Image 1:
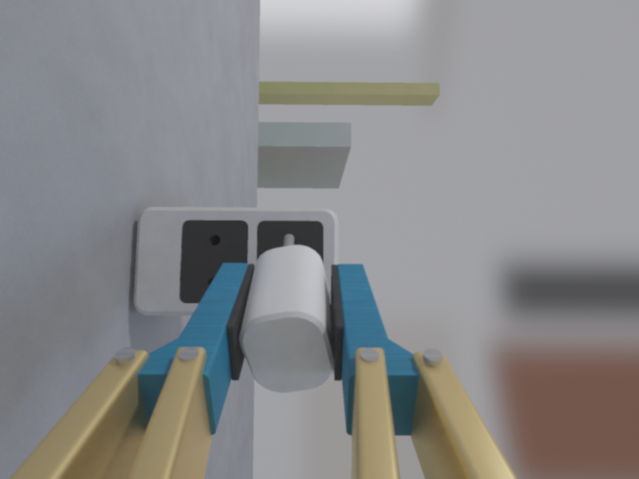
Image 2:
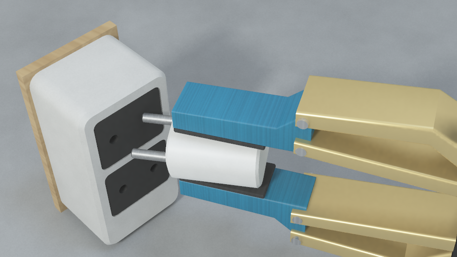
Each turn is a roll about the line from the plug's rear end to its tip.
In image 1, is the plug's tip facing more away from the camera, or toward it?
Away

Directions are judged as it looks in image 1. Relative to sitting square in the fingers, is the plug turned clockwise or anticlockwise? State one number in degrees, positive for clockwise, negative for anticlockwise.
-12

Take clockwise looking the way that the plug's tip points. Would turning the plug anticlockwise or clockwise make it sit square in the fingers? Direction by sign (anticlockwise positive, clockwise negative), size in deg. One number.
-12

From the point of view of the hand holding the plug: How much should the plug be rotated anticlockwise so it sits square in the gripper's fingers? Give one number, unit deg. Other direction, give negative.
-12

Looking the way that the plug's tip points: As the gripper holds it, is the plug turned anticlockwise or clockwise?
Anticlockwise
